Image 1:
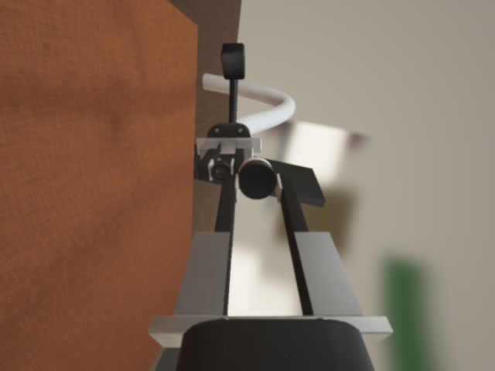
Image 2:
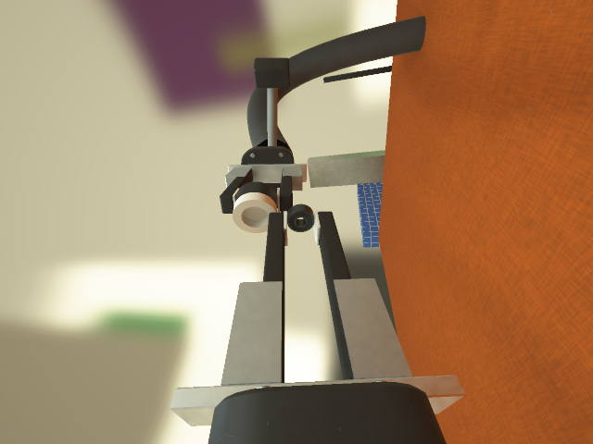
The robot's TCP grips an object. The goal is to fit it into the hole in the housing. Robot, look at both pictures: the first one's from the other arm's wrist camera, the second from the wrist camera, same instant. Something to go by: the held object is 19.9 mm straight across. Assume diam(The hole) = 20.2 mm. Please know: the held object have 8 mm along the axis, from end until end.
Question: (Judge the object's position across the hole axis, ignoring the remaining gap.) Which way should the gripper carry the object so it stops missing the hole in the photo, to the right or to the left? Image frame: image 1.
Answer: It should carry it to the right.
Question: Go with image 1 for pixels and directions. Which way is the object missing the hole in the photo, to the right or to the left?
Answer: It's missing it to the left.
